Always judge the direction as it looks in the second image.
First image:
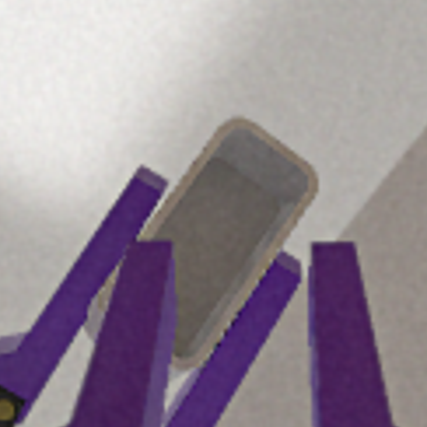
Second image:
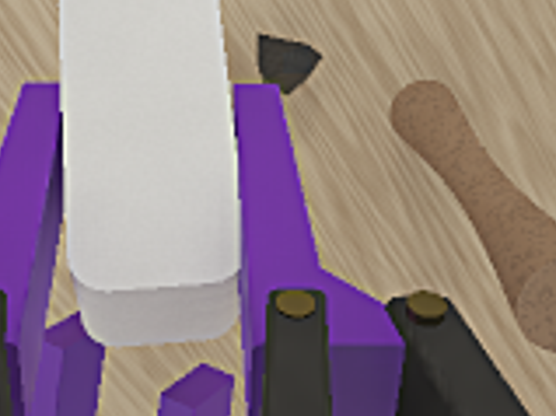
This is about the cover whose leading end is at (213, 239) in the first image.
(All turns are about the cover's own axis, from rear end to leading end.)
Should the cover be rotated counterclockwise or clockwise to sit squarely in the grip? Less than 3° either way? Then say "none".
Clockwise
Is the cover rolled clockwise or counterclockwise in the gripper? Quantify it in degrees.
5° counterclockwise
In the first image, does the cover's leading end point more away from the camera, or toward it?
Toward
